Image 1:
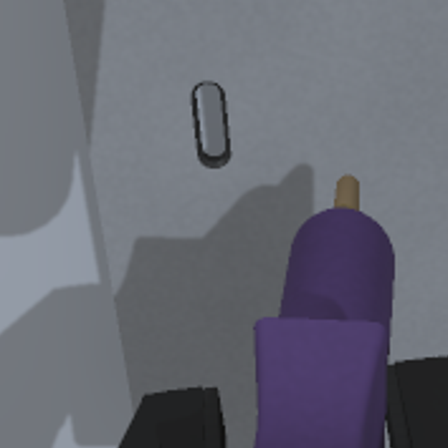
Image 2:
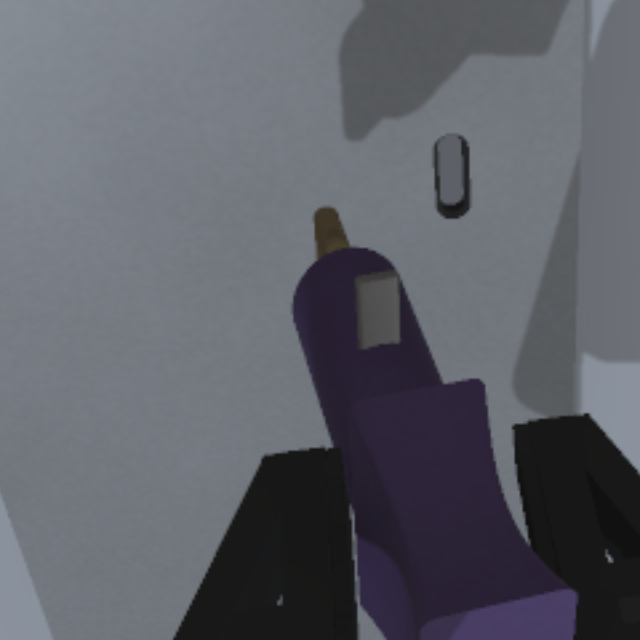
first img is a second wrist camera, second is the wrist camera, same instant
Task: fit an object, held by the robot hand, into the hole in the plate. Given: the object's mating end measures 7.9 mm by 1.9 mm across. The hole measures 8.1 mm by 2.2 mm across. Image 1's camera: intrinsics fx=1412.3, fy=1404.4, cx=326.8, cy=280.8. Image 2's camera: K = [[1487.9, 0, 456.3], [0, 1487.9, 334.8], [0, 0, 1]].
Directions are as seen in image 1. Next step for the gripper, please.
Swing the object's tail end 9.0° to the right, pivoting on its tip. Roll it 2.3° anticlockwise, as seen from its tail end. Move the object 1.12 cm to the left and 0.33 cm nearer to the camera. Then slide it straight in.
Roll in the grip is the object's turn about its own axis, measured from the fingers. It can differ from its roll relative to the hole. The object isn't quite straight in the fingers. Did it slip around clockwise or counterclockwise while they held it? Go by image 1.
It slipped around clockwise, 4.6 degrees.
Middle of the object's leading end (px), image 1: [348, 212]
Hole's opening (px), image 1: [211, 126]
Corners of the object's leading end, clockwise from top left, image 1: [336, 173], [359, 174], [359, 250], [337, 249]
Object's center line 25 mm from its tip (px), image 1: [325, 403]
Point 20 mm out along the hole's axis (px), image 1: [214, 249]
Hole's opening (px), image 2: [452, 177]
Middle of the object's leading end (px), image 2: [327, 244]
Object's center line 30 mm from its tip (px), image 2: [425, 519]
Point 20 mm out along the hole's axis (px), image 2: [483, 329]
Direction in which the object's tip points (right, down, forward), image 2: [-0.28, -0.64, 0.72]
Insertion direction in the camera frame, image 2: [-0.12, -0.66, 0.74]
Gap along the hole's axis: 1.14 cm
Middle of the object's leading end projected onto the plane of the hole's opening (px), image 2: [319, 161]
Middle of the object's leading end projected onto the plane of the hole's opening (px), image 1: [337, 145]
